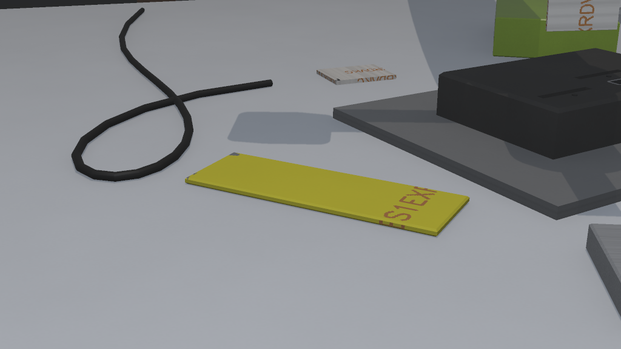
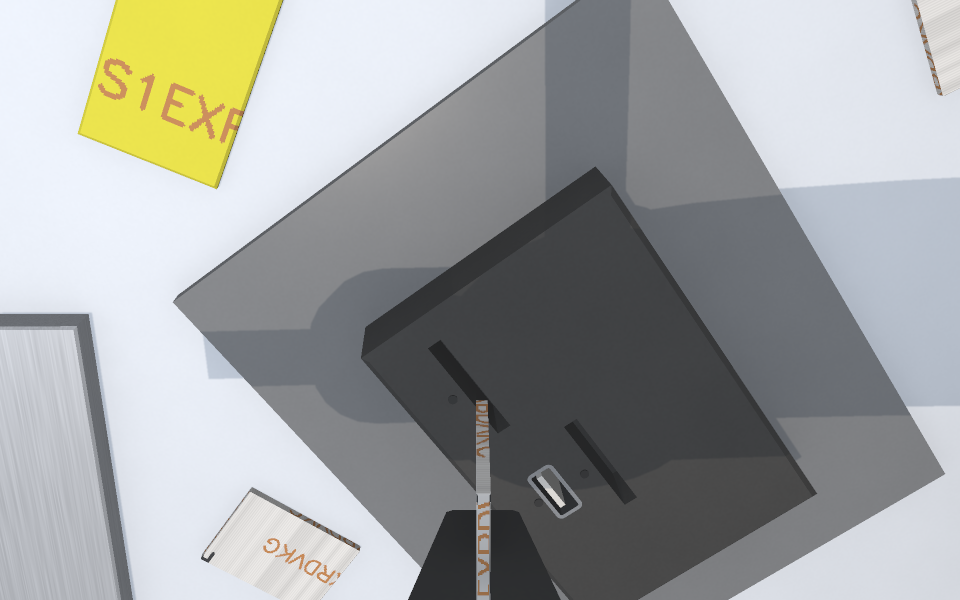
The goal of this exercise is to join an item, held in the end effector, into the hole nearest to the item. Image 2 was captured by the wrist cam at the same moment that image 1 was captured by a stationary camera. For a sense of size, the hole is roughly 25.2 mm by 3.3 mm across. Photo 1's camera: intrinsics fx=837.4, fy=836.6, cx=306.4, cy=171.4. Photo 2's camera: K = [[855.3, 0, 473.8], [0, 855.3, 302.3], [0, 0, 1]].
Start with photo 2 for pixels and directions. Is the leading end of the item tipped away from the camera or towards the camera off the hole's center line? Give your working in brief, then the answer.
Leading end at (481, 458)
30 mm back along its center line: (483, 555)
If it were straight, that would be at (495, 562)
The difference has a component of 8.3 px towards the camera
At about 5.3 px/mm, that's 8.3 / 5.3 = 1.6 mm
Its rear end leans asin(1.6 / 30) = 3° that way, so its leading end points away from the camera
Answer: Away
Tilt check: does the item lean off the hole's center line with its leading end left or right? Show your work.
Leading end at (481, 458)
30 mm back along its center line: (483, 555)
If it were straight, that would be at (495, 562)
The difference has a component of 10.8 px left
At about 6.5 px/mm, that's 10.8 / 6.5 = 1.7 mm
Its rear end leans asin(1.7 / 30) = 3° that way, so its leading end points right
Answer: Right
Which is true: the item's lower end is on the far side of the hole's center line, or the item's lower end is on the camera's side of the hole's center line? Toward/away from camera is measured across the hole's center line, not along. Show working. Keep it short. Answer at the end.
Photo 2: leading end at (481, 458), hole at (470, 387)
Photo 1: leading end at (581, 30), hole at (564, 92)
Let g be the gap along the axis, d the offset away from photo 2's camera, and s the offset to the right in photo 2
s ≈ 0.5 mm
In photo 2 it looks 13.3 mm out along the axis: 0.46 g + 0.89 d = 13.3
In photo 1 it looks 22.1 mm out along the axis: 0.97 g + 0.09 d + 0.23 s = 22.1
Solving: g = 22.4 mm, d = 3.4 mm
Answer: Far side
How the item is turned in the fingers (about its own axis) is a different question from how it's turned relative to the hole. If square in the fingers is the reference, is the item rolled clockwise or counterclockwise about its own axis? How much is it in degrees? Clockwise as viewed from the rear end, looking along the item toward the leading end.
0 deg
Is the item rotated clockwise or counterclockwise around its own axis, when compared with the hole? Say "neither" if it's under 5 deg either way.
Clockwise
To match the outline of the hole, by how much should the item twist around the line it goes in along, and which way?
Anticlockwise, 36°.
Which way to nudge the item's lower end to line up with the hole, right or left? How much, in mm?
Left, 0.5 mm
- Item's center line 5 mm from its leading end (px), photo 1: (582, 15)
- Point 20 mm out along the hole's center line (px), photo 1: (571, 37)
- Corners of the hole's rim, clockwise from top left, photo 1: (536, 96), (585, 86), (592, 88), (543, 98)
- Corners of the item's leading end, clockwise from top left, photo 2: (476, 400), (487, 400), (486, 513), (476, 513)
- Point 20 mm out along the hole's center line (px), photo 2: (476, 436)
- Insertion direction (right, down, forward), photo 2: [-0.06, -0.37, 0.93]
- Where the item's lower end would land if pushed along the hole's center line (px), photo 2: (474, 401)
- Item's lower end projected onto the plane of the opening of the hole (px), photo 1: (573, 92)
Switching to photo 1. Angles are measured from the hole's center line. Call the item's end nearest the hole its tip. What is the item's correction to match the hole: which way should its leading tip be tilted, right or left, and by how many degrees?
Left, 2 degrees
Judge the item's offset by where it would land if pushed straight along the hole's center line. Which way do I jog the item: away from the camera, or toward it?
toward
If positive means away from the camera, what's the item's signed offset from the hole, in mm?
+1.7 mm
